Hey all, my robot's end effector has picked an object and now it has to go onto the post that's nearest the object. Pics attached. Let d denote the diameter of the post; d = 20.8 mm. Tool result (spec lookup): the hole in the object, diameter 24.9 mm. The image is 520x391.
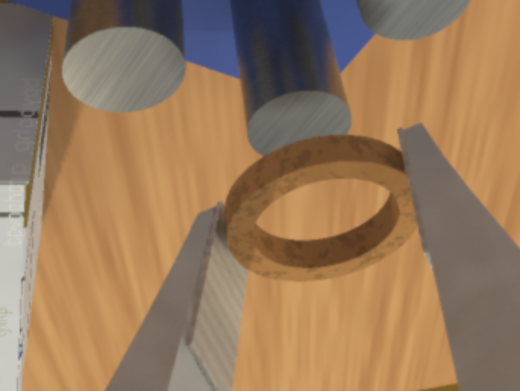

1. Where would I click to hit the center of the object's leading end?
(321, 197)
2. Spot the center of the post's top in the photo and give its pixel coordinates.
(299, 127)
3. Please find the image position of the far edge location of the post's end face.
(306, 159)
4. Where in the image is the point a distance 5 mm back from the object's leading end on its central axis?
(326, 223)
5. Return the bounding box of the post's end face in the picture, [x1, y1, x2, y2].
[247, 90, 351, 161]
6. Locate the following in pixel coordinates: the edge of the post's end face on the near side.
(292, 92)
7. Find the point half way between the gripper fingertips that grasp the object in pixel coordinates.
(321, 192)
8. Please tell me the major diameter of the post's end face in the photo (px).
106 px
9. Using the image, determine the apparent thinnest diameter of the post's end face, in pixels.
69 px
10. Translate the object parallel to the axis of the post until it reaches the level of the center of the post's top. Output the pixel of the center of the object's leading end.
(303, 113)
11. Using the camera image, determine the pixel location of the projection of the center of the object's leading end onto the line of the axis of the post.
(316, 211)
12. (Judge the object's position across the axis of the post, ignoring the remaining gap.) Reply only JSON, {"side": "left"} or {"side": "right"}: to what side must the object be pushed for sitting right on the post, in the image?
{"side": "left"}
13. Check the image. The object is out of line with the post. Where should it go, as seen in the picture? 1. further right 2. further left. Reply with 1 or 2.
2
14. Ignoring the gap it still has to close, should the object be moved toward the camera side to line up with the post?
No
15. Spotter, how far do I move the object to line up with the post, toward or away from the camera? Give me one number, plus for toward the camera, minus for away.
-3.8 mm
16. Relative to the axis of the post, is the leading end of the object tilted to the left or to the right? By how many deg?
0 deg
